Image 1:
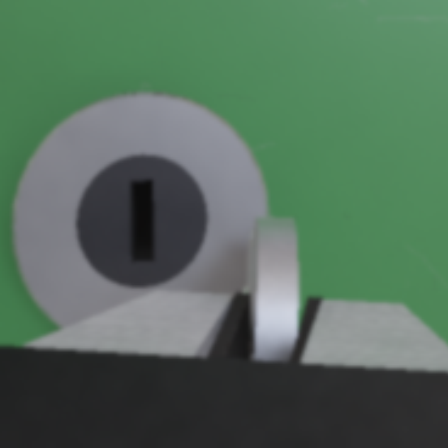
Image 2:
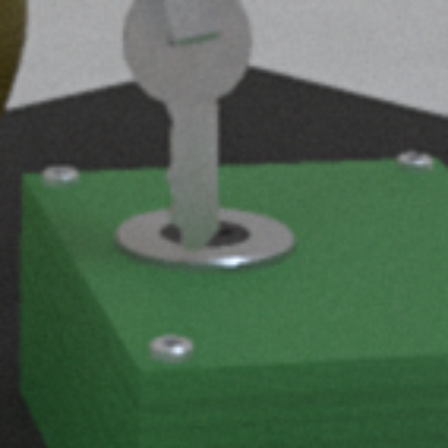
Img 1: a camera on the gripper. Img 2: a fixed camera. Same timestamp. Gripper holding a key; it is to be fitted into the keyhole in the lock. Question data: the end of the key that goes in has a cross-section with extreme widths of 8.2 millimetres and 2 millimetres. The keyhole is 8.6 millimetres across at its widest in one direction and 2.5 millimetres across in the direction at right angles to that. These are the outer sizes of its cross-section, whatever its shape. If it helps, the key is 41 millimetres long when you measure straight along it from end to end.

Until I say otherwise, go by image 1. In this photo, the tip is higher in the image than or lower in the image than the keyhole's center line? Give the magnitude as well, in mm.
lower, 4.6 mm

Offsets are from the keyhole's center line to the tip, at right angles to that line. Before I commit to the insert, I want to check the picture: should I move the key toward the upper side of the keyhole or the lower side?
Move it toward the upper side in the picture.

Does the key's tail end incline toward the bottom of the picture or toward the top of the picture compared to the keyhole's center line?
down

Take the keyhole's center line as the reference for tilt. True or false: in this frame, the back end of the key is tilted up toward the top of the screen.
False

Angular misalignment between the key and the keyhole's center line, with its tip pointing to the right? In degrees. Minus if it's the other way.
+2.5

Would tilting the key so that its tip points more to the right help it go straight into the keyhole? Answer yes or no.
no

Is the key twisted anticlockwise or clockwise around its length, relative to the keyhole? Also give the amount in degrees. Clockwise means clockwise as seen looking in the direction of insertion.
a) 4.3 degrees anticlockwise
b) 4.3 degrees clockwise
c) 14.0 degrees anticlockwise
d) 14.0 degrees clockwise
b

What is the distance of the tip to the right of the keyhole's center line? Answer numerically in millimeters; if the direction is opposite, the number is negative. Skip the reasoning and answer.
+12.3

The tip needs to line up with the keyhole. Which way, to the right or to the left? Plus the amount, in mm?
left, 12.3 mm

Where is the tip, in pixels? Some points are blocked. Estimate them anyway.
[256, 263]

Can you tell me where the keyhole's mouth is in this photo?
[142, 220]

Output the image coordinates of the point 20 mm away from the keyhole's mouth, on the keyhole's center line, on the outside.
[138, 244]

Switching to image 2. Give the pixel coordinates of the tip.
[191, 248]

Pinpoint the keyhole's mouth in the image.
[205, 233]

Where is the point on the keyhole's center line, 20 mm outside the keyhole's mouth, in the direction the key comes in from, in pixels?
[208, 108]

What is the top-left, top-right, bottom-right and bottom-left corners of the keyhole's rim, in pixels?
[176, 232], [230, 229], [234, 234], [179, 236]

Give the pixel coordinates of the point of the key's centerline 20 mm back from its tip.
[188, 118]

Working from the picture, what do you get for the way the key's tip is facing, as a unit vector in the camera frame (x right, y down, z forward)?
[0.02, 0.97, 0.26]

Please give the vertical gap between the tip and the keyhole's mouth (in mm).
1.6 mm

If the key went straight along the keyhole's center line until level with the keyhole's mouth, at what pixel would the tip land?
[191, 259]

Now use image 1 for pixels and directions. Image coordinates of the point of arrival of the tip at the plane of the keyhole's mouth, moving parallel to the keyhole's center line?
[255, 261]
